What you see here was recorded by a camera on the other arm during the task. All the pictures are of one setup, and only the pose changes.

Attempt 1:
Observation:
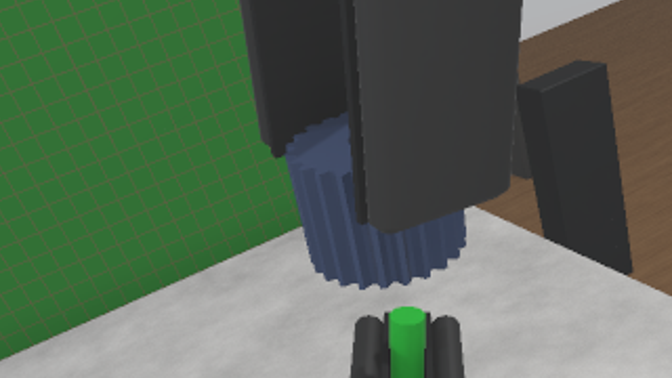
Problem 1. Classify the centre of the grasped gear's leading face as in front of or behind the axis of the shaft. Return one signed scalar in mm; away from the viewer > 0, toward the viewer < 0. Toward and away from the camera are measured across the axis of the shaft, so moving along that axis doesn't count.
-3.1
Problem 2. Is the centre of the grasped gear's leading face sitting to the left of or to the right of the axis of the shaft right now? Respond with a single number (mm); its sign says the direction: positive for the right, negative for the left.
-2.5
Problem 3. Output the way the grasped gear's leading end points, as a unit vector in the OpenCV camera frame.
[0.13, 0.76, 0.63]

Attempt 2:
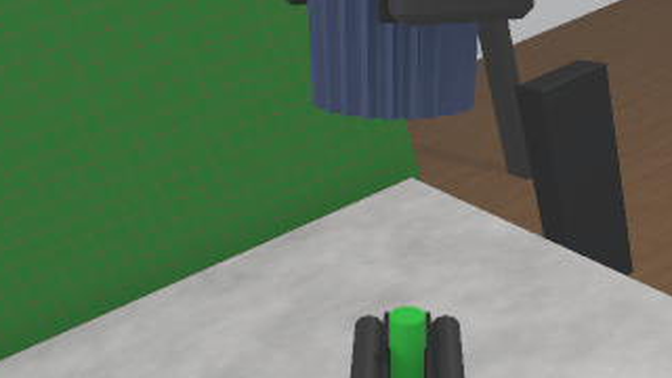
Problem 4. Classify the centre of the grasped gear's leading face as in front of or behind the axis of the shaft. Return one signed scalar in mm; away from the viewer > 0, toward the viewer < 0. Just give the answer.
4.9
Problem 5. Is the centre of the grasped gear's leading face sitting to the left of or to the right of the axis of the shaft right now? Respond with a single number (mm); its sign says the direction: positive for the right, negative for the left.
-1.7
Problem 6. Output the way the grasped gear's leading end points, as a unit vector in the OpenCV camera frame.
[-0.01, 0.86, 0.52]

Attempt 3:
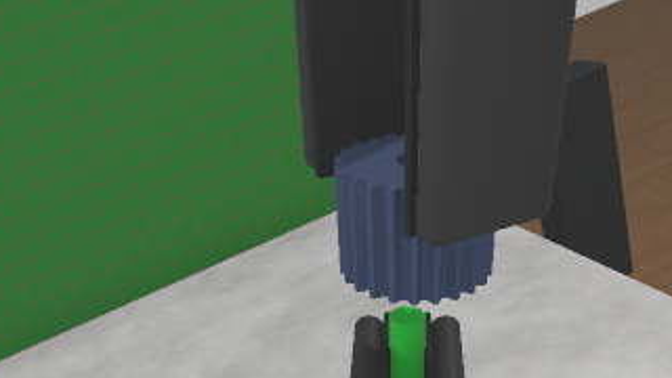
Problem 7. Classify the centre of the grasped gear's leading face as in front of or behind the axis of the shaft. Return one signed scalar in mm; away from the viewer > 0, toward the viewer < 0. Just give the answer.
-1.9
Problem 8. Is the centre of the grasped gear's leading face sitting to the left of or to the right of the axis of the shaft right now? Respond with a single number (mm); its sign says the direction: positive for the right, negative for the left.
1.2
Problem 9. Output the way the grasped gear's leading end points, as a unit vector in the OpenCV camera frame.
[0.00, 0.81, 0.59]

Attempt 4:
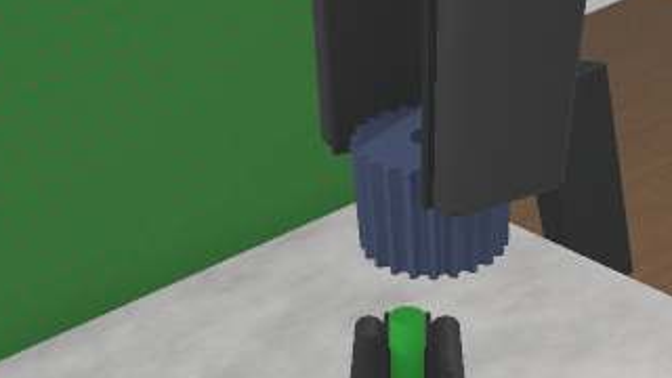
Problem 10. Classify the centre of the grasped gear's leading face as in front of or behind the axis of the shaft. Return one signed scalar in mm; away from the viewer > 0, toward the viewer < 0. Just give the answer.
2.6
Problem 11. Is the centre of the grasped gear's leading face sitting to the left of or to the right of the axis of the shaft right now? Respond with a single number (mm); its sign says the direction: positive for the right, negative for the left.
3.6
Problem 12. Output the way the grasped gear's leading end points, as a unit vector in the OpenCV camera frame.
[0.05, 0.74, 0.67]

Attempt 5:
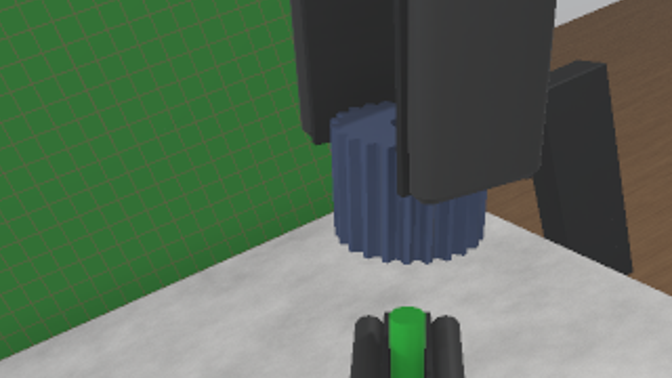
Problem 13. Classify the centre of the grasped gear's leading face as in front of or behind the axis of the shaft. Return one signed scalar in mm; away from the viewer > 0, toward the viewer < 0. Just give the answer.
2.8
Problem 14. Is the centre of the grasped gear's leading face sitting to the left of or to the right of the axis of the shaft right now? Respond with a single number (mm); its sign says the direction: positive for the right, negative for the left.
0.3
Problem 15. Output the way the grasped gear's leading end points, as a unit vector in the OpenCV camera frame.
[-0.02, 0.82, 0.58]

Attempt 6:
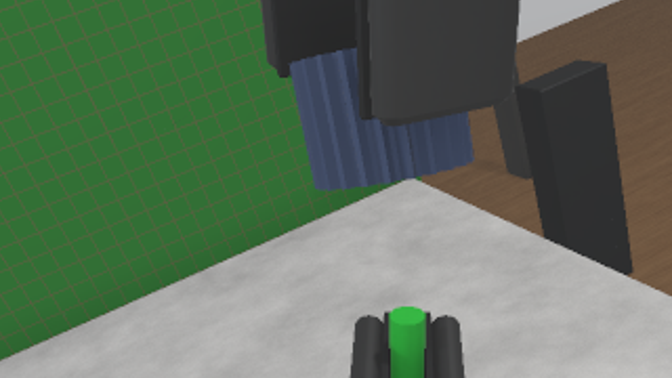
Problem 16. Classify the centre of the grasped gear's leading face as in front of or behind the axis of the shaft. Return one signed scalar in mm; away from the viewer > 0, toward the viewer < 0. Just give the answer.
-0.1
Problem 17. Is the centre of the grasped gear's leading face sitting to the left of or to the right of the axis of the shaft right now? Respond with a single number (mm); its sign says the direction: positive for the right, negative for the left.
-1.6
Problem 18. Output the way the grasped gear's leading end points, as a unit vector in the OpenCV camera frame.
[0.17, 0.92, 0.35]

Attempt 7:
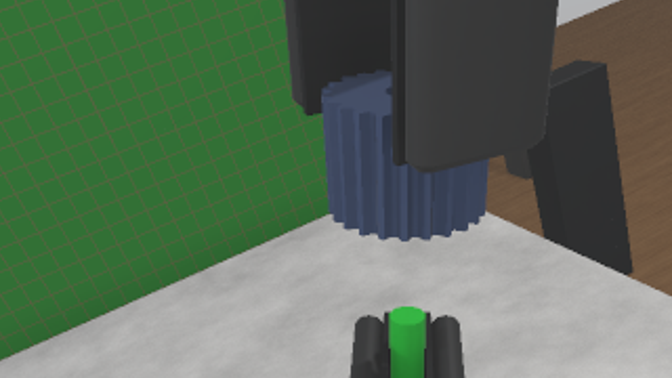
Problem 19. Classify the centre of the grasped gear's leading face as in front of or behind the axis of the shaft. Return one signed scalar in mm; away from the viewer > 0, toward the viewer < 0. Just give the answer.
0.0
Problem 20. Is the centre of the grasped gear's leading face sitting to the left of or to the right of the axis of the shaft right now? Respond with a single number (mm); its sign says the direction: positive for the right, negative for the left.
0.0
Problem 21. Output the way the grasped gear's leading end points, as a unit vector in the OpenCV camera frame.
[0.00, 0.81, 0.59]

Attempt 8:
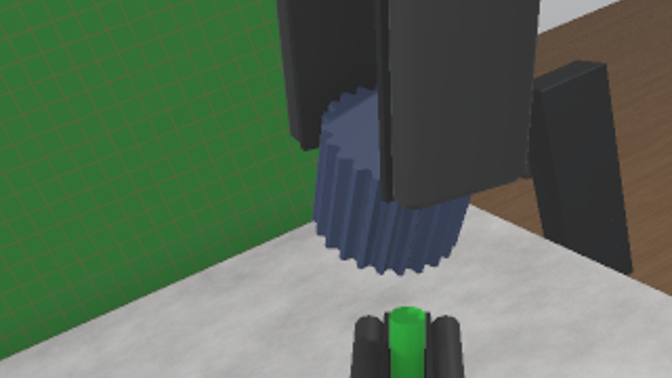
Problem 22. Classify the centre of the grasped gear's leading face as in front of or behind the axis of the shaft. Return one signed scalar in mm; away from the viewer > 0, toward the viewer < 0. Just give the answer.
4.7
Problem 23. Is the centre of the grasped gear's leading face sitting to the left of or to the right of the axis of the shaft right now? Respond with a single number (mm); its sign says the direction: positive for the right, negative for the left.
-2.9
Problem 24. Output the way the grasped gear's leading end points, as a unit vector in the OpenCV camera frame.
[-0.18, 0.59, 0.79]
